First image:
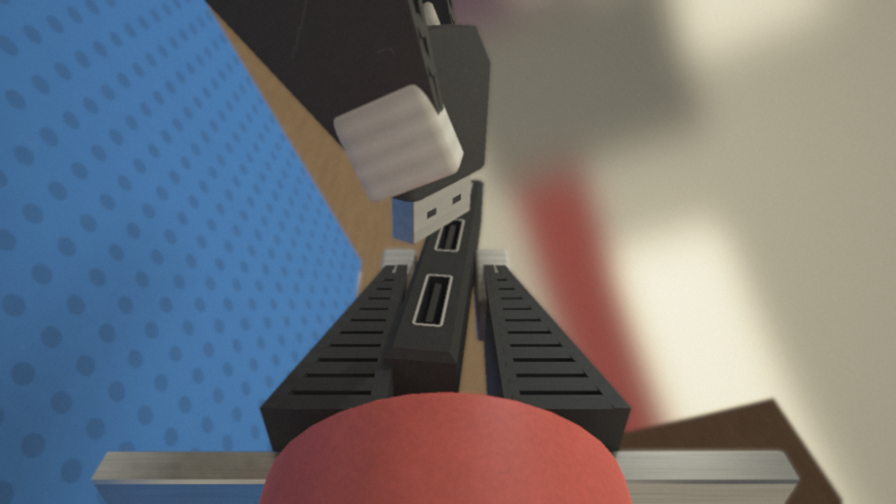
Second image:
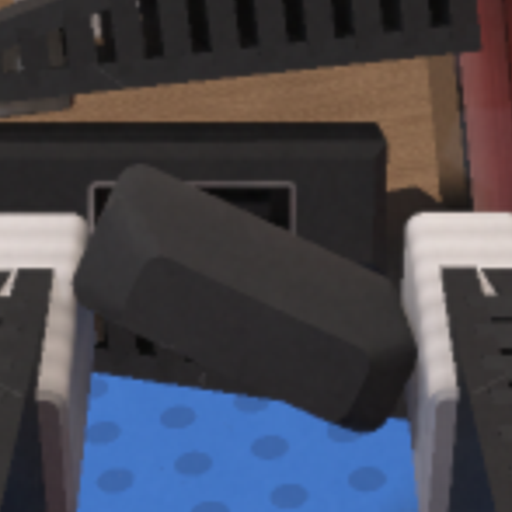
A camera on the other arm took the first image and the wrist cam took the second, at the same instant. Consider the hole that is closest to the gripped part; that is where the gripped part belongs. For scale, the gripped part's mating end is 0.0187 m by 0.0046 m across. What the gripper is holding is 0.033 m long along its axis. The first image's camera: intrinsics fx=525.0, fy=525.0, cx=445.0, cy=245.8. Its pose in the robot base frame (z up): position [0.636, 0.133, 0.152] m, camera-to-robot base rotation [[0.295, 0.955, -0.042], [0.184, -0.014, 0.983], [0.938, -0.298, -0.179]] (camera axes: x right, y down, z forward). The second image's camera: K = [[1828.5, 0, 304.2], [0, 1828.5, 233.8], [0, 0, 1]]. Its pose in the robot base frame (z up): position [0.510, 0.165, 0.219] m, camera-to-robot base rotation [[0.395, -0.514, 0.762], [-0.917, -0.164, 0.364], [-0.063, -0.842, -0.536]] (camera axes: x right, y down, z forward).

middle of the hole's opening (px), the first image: x=434, y=298
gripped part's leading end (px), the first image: x=433, y=223
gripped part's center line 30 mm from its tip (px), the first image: x=435, y=50
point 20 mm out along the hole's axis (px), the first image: x=434, y=209
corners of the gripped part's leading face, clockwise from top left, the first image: x=392, y=238, x=449, y=205, x=469, y=210, x=414, y=245
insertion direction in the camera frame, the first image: [-0.02, 0.90, 0.44]
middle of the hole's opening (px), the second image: x=193, y=211
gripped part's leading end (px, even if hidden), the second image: x=246, y=246
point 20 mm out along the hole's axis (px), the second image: x=186, y=253
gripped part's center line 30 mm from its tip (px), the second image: x=246, y=328
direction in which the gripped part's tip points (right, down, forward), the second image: [-0.03, -0.19, 0.98]
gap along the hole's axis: 1.92 cm
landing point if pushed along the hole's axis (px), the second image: x=246, y=206
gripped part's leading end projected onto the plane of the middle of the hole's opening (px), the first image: x=432, y=312
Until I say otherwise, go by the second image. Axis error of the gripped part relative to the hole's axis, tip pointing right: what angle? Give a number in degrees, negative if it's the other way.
0
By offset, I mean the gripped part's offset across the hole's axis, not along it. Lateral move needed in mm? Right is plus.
-5.1 mm
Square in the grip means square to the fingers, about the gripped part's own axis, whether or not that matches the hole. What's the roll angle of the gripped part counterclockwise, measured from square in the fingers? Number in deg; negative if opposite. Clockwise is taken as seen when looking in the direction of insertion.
-26
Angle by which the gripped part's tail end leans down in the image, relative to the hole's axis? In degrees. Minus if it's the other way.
0
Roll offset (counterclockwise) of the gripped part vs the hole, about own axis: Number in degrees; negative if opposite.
-26
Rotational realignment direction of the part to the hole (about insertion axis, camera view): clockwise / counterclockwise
counterclockwise
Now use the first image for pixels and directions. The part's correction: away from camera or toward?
Away from the camera.
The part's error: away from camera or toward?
Toward the camera.
